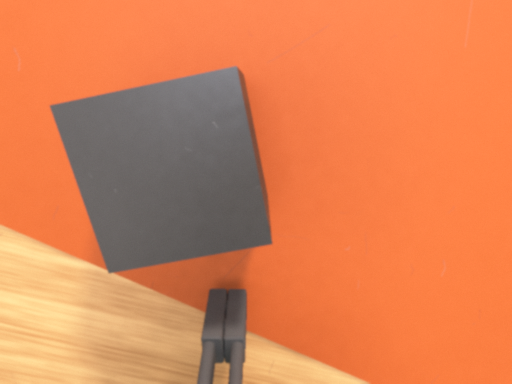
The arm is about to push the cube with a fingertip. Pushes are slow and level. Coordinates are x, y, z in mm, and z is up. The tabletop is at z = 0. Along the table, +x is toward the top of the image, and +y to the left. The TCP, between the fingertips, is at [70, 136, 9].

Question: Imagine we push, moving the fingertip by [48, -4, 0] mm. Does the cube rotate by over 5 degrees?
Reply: Yes.
